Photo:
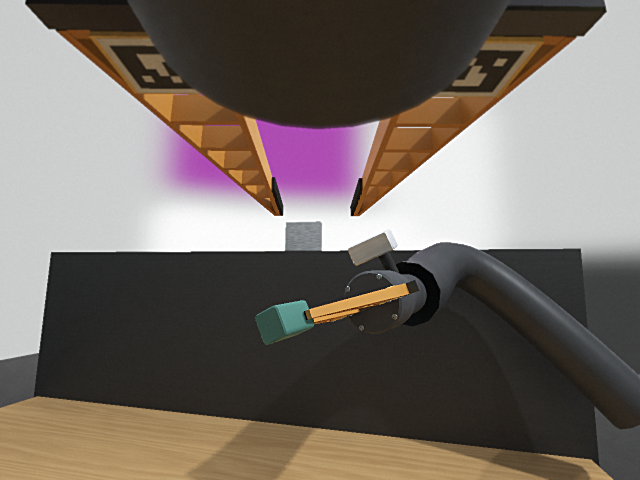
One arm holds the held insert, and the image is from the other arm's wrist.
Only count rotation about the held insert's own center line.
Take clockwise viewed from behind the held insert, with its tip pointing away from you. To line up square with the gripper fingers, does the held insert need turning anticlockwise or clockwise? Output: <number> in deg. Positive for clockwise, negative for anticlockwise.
-5

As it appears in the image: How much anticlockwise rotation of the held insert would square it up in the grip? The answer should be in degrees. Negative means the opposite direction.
-5

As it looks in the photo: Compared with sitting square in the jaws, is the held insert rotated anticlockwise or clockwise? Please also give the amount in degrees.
anticlockwise, 5 degrees

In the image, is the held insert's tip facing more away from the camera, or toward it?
toward
